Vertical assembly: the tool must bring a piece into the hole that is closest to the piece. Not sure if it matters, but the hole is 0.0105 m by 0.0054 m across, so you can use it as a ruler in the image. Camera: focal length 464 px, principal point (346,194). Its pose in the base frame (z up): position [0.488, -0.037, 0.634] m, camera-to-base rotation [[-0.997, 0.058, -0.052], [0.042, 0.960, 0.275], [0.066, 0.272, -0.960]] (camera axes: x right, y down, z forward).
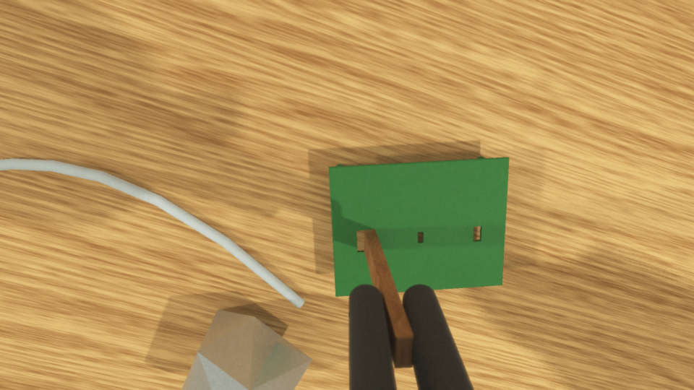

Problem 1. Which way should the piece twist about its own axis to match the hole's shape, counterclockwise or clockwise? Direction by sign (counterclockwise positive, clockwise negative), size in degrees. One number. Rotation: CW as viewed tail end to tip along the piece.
2
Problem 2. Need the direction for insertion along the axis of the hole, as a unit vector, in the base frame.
[0.00, 0.00, -1.00]
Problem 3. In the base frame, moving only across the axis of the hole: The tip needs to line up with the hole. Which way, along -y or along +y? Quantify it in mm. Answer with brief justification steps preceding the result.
Move right ≈ -3.0 mm, along [-0.97, -0.23, 0.00]
Move to the far side ≈ -0.1 mm, along [-0.23, 0.97, 0.00]
y: -3.0 × -0.23 + -0.1 × 0.97 = 0.6 mm
So: 0.6 mm +y
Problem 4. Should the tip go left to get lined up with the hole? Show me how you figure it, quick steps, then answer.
Tip at (369,239), hole at (363,241)
Gap along the axis ≈ 0.1 mm
Pushed straight in, it lands at (369,239)
Its miss has a component of 6.6 px right
Scale that way ≈ 2.21 px/mm
Offset = 6.6 / 2.21 = 3.0 mm
So: Yes
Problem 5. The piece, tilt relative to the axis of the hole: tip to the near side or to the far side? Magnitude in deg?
0°
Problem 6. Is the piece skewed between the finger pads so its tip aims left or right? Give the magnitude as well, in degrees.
4° left
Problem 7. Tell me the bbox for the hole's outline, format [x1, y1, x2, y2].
[356, 230, 369, 252]
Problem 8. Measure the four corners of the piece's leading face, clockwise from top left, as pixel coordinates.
(364,229), (375,229), (374,249), (363,250)
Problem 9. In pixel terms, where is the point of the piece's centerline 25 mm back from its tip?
(376,262)
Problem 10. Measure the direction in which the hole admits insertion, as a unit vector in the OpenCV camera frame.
[-0.07, -0.27, 0.96]
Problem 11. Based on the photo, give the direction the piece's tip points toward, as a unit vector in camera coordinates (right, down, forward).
[-0.07, -0.27, 0.96]
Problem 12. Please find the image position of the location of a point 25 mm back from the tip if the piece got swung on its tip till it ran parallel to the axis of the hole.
(376,262)
